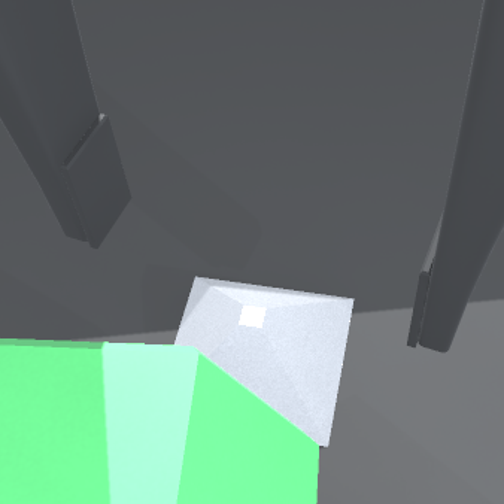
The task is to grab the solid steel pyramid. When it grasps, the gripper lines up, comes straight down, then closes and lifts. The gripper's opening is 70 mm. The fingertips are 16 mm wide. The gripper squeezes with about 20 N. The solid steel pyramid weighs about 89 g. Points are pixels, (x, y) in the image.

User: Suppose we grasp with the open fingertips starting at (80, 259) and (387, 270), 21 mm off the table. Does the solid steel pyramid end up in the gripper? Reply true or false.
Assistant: false
